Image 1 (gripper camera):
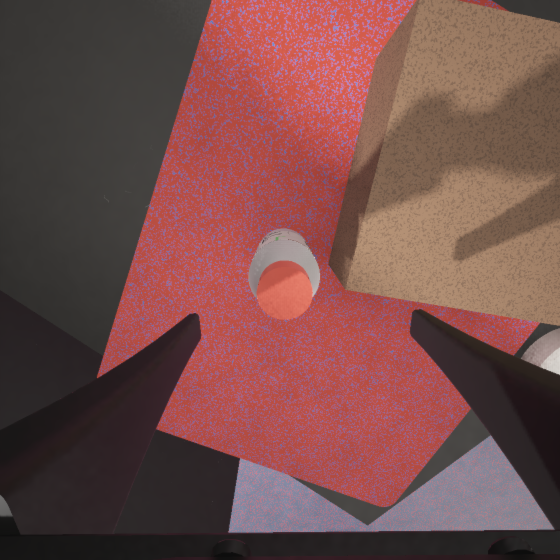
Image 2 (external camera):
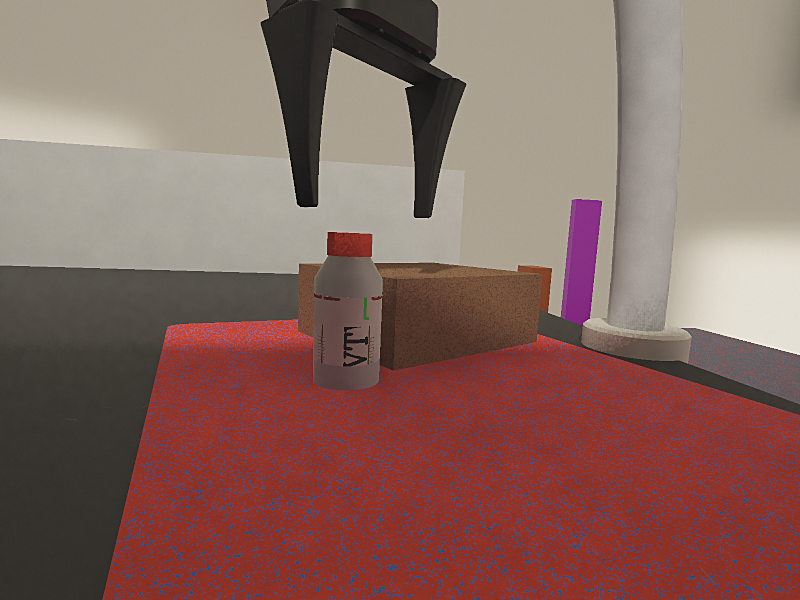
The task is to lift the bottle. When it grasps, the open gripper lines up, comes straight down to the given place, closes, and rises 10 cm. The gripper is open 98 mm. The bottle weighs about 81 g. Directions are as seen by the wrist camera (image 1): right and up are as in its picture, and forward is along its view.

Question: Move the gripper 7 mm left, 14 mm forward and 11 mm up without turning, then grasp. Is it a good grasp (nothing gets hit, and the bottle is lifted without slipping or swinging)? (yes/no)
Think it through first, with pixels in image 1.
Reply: Open fingertips: (195, 299) and (385, 295)
Their height above the table: 90 mm
Way in: clear.
The fingers overlap it by 4 mm from their tips.
Width at the pads: 27 mm
Once gripped, the pads press on it head-on.
Weight: about 81 g
Center of mass: (283, 267), 3 mm horizontally from the middle of where it's gripped
The pads can hold that.
Answer: yes

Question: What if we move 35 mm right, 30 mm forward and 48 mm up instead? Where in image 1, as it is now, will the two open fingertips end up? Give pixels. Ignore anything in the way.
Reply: (275, 233) and (446, 230)

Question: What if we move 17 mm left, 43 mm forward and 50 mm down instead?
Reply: (193, 395) and (351, 392)
